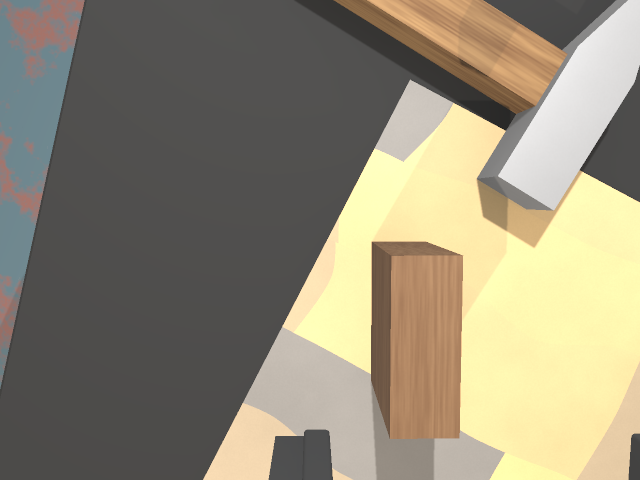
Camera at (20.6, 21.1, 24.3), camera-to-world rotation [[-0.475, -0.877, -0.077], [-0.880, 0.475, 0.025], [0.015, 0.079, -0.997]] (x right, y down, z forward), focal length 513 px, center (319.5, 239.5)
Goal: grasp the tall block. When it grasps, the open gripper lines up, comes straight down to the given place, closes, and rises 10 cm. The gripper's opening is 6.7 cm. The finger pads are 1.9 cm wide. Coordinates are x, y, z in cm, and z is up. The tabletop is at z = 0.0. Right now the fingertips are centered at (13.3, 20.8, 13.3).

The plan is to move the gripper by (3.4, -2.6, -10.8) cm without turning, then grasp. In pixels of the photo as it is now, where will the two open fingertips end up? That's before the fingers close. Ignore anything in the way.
(335, 245) and (492, 248)

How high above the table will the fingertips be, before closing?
2.6 cm

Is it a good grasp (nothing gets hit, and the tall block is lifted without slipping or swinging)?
Yes

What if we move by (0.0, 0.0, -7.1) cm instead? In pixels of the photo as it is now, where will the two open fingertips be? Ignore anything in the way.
(322, 371) and (507, 373)

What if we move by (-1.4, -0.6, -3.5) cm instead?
(366, 442) and (594, 445)

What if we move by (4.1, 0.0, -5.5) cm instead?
(262, 277) and (469, 281)

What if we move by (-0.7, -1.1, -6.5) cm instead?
(358, 378) and (549, 381)
